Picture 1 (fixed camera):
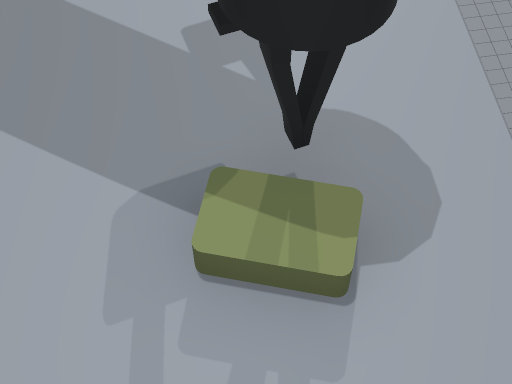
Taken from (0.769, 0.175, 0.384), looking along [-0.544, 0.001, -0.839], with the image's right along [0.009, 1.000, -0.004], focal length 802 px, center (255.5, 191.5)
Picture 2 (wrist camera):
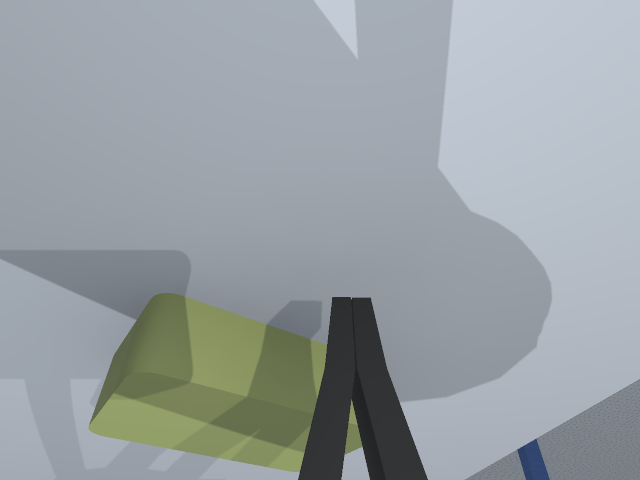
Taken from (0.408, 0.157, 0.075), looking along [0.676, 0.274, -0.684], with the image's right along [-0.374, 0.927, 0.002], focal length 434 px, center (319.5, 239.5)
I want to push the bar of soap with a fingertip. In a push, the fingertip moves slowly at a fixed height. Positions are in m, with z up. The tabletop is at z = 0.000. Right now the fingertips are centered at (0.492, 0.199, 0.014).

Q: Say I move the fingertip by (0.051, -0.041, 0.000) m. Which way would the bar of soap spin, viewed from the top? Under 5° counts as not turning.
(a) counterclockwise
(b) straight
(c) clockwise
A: a
